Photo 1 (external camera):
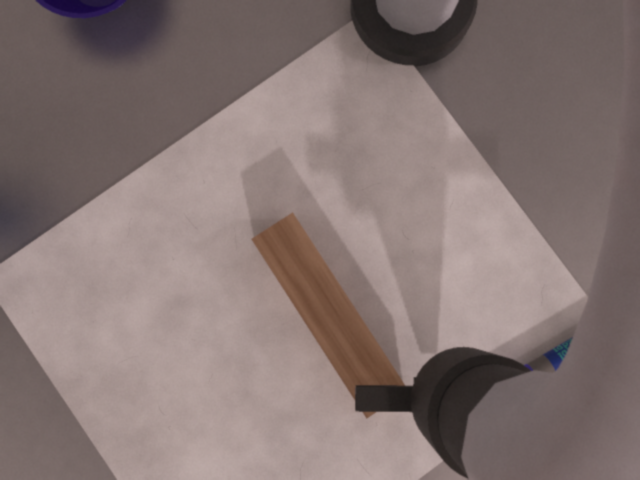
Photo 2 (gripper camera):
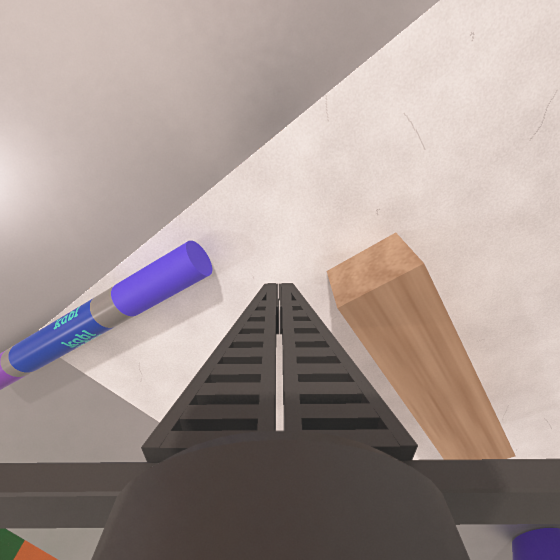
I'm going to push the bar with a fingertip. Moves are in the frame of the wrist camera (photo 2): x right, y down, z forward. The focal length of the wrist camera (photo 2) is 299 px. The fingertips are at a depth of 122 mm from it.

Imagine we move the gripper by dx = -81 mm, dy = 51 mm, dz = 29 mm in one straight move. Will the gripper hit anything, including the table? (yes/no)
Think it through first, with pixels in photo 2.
Path of the gripper's tip: (278, 297) to (120, 393)
Height above the table: 16 mm to 16 mm
Nothing is in the way.
Answer: no
